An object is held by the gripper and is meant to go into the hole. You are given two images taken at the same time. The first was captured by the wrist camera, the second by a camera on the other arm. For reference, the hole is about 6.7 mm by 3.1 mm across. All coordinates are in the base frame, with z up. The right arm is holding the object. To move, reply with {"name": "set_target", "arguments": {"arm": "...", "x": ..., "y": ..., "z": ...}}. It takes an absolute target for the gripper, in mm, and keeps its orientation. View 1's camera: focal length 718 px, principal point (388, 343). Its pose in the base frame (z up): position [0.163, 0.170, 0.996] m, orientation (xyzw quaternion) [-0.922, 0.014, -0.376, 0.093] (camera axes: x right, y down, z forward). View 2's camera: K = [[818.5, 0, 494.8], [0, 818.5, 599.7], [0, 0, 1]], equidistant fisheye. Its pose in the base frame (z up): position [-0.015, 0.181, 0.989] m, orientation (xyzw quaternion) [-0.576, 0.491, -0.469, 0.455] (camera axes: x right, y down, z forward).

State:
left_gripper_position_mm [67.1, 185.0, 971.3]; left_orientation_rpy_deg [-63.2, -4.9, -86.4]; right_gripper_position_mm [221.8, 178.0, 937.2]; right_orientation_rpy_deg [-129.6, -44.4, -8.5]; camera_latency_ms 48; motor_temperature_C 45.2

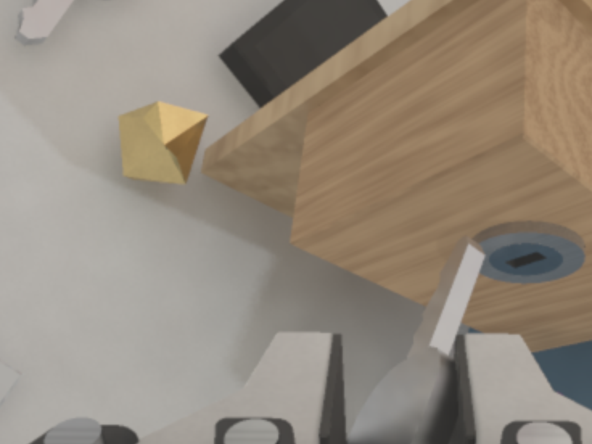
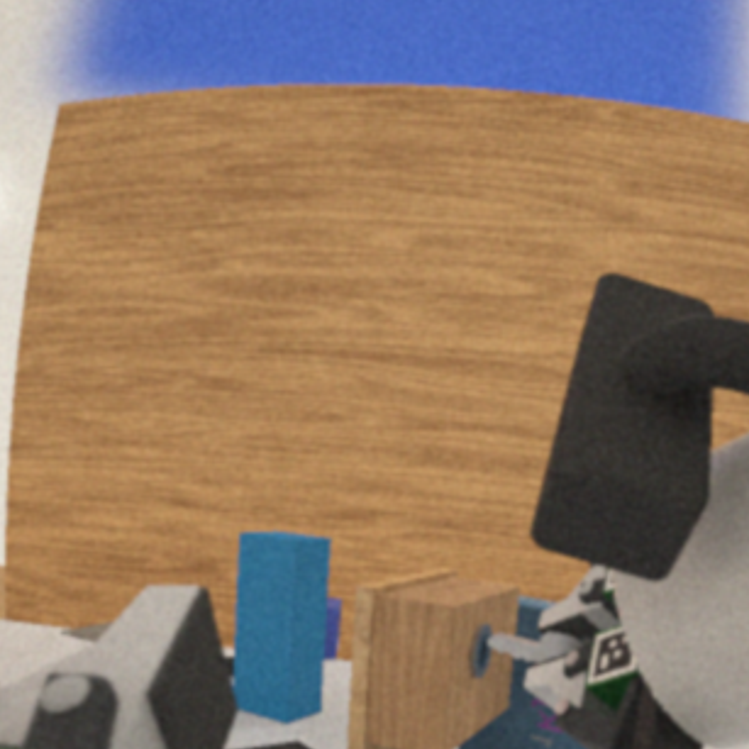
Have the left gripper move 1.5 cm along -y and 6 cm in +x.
{"name": "set_target", "arguments": {"arm": "left", "x": 127.1, "y": 170.0, "z": 971.3}}
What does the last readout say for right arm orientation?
[-129.6, -44.4, -8.5]
